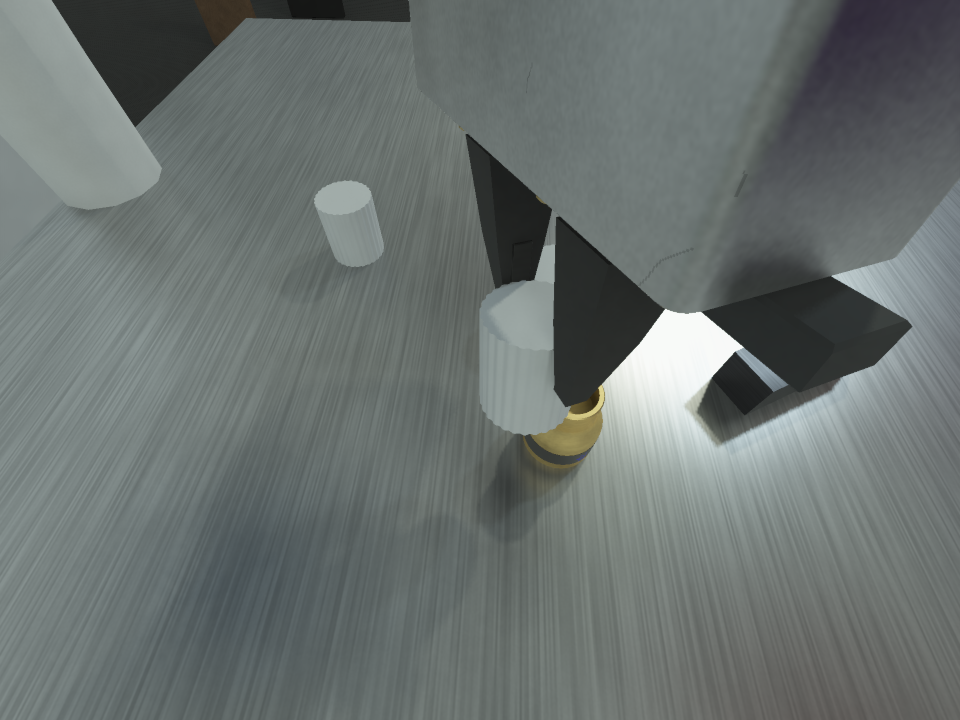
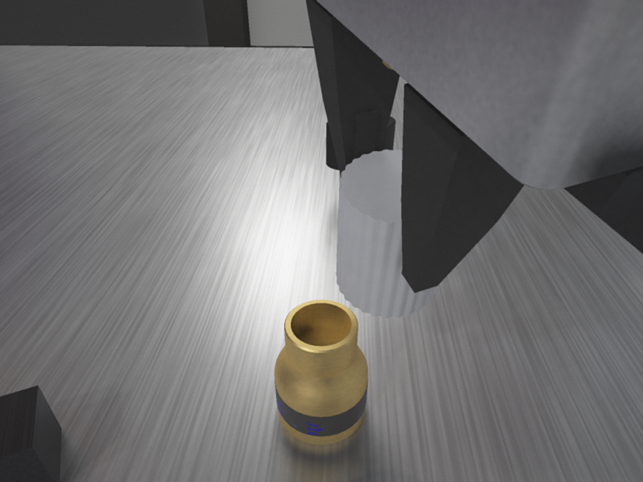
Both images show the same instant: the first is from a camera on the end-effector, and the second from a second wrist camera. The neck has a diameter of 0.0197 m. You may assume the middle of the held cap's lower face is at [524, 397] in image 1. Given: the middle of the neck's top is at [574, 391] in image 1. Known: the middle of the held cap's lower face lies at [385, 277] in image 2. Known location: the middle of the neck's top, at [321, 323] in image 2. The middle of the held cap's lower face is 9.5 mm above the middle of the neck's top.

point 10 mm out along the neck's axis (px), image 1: [580, 375]
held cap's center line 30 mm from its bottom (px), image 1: [534, 316]
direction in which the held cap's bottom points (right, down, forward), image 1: [0.00, 0.71, 0.71]
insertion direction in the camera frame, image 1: [0.00, 0.56, 0.83]
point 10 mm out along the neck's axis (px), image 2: [321, 294]
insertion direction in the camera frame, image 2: [0.00, 0.83, 0.56]
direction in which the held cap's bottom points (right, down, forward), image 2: [0.00, 0.71, 0.71]
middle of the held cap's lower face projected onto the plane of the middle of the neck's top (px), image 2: [382, 304]
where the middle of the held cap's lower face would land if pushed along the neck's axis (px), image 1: [521, 412]
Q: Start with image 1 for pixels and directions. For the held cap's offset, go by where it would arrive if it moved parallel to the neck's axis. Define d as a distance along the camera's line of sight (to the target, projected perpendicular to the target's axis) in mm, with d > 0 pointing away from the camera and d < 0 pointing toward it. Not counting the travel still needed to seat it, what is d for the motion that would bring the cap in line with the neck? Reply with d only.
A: 12.7
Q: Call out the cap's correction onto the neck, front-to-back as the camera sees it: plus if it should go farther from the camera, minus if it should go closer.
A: +12.7 mm
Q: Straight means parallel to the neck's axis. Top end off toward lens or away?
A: away
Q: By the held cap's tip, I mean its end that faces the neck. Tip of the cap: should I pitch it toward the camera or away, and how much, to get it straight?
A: Away, 10.4°
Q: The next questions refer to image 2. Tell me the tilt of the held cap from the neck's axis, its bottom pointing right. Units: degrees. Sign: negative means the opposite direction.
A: -1.2
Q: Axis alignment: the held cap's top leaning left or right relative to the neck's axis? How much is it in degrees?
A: right, 1.2°
